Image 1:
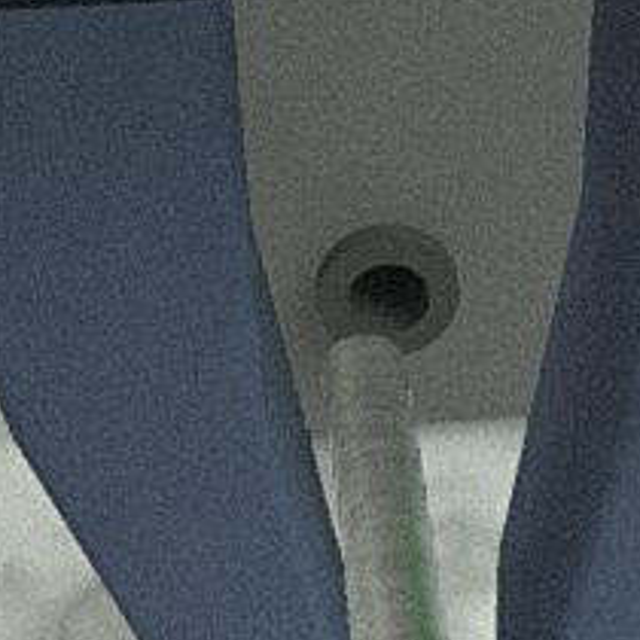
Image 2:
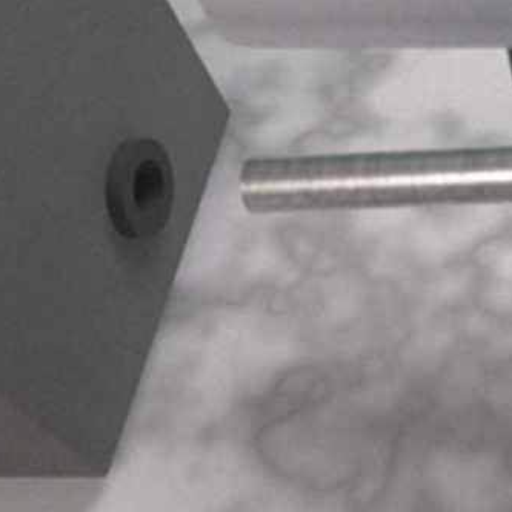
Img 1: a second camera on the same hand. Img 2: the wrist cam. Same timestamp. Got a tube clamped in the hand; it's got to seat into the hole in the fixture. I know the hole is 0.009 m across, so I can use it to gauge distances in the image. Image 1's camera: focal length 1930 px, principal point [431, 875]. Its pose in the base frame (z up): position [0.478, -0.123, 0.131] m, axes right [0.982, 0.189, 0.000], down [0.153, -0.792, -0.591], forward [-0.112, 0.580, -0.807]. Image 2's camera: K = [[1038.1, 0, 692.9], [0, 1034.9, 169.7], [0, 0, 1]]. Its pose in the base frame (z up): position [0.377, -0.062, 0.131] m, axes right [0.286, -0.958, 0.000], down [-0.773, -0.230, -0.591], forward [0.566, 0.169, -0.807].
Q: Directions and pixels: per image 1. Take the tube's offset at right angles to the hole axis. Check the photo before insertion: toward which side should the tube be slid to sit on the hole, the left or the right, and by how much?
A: The right, 3.4 mm

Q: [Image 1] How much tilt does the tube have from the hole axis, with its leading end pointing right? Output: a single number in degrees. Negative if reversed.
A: -0.6

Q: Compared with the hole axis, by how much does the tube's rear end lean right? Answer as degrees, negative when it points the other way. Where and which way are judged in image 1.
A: +0.6

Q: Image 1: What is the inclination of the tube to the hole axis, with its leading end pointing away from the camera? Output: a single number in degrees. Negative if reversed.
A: +3.9

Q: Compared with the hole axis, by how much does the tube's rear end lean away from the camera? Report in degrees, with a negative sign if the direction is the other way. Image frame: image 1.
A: -3.9

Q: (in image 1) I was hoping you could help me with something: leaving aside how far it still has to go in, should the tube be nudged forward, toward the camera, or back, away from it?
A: back

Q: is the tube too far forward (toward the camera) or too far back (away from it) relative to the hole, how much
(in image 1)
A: too far forward, 6.6 mm

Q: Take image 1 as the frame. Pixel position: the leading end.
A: [364, 371]

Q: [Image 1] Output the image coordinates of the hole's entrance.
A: [388, 299]

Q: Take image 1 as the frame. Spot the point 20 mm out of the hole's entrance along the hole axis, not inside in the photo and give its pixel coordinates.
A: [405, 424]

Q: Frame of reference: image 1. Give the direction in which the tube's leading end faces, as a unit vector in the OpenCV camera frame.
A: [-0.10, -0.76, 0.64]

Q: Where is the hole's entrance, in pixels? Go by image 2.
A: [149, 188]

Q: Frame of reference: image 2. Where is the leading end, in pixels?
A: [254, 185]

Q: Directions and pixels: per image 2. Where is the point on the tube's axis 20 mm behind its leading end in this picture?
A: [388, 179]

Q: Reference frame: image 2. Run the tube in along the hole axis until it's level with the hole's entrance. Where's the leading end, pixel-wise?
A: [122, 185]

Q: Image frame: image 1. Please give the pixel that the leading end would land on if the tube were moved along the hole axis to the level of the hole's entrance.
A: [349, 251]

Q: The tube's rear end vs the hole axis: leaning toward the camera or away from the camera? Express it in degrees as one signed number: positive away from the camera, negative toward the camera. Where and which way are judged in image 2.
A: -3.1

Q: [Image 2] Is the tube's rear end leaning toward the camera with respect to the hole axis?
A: yes
